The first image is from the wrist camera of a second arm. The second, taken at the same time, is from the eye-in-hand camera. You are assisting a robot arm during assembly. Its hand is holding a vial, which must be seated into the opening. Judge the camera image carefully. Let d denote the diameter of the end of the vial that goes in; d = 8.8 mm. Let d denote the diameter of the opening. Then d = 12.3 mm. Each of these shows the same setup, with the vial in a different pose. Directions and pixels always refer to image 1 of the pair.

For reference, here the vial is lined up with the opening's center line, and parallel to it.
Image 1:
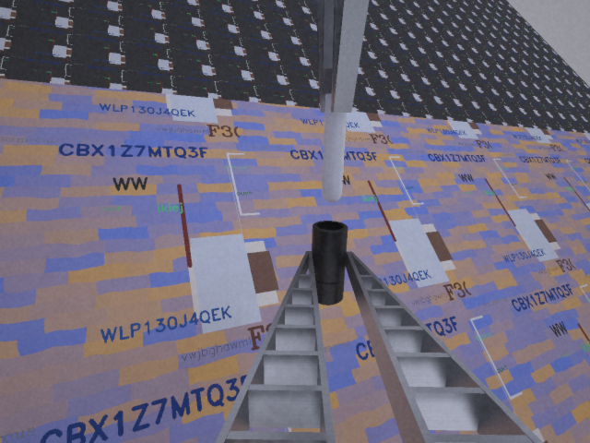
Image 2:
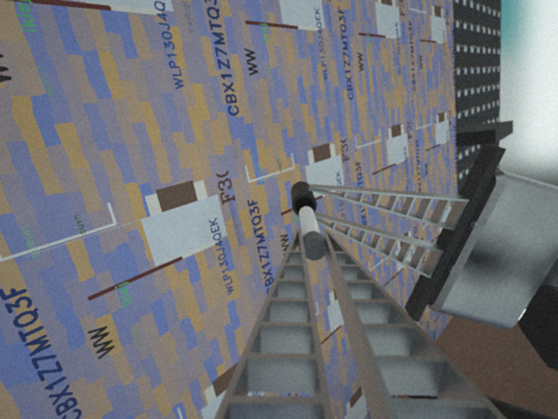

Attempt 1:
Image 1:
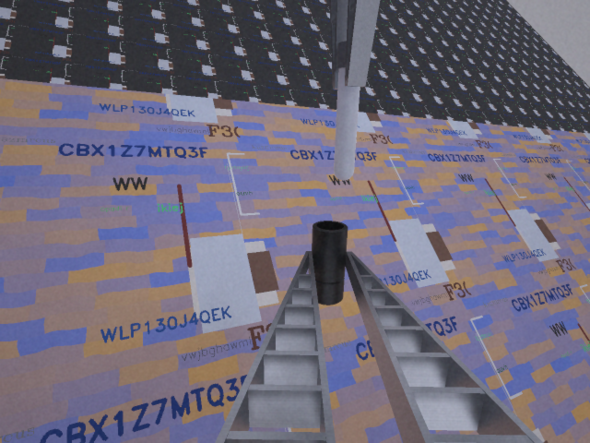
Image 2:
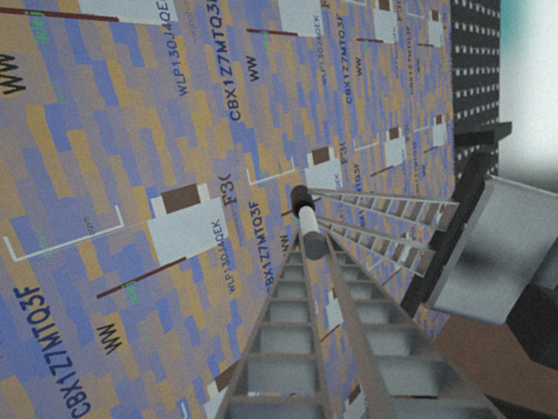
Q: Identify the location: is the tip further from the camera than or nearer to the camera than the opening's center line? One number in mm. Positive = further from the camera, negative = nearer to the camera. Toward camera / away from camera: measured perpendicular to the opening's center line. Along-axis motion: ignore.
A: 2.1
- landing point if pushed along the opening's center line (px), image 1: (340, 224)

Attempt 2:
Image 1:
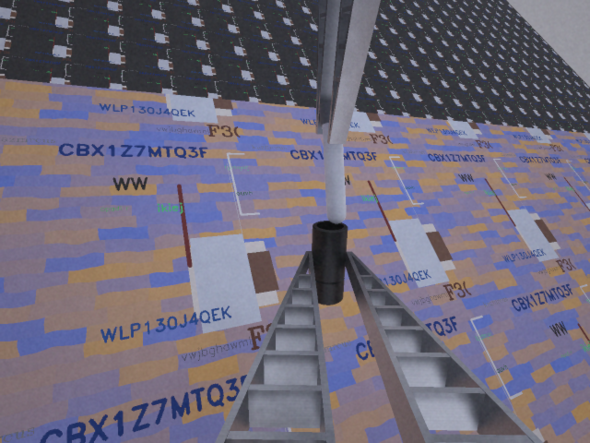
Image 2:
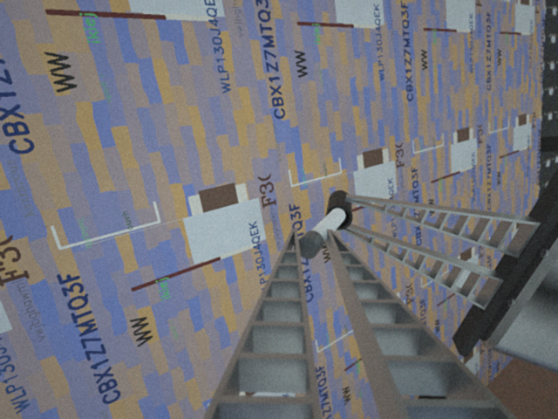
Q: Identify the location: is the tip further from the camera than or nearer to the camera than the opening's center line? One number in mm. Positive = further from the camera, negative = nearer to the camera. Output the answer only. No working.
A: 0.9
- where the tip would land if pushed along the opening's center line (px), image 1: (336, 225)
